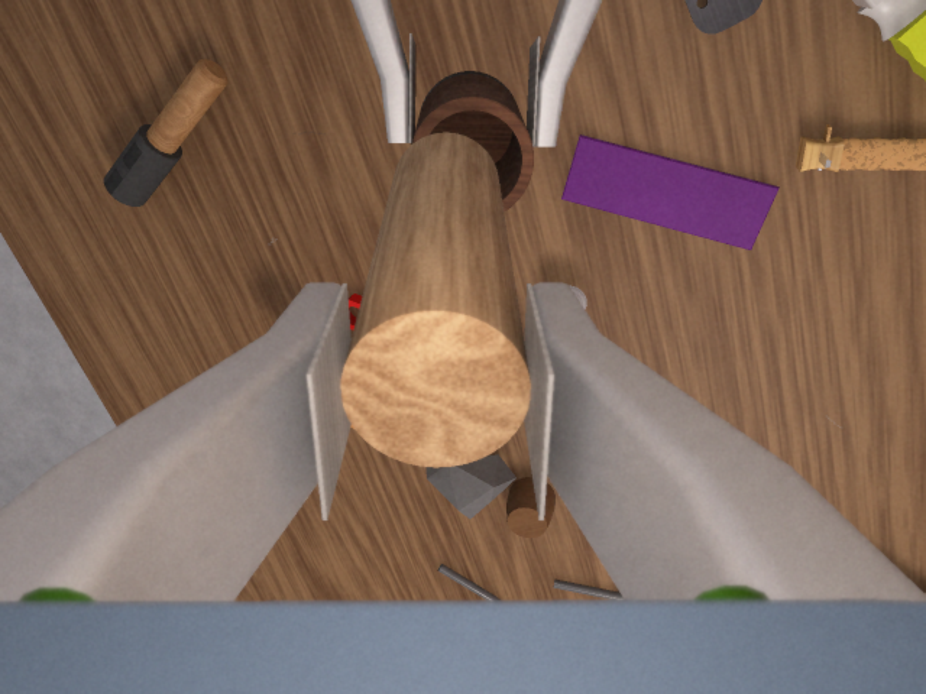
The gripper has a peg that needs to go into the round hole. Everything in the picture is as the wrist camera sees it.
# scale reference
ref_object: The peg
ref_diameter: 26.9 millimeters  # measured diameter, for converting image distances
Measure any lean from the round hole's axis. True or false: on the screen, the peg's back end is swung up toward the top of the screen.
False
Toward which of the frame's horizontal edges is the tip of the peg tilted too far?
Toward the top edge
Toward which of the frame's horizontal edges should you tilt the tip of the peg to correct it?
Toward the bottom edge
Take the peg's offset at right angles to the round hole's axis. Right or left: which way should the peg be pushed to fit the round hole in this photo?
It should be pushed to the right.
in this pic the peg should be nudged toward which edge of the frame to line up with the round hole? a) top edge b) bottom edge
a
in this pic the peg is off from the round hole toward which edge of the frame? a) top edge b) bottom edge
b
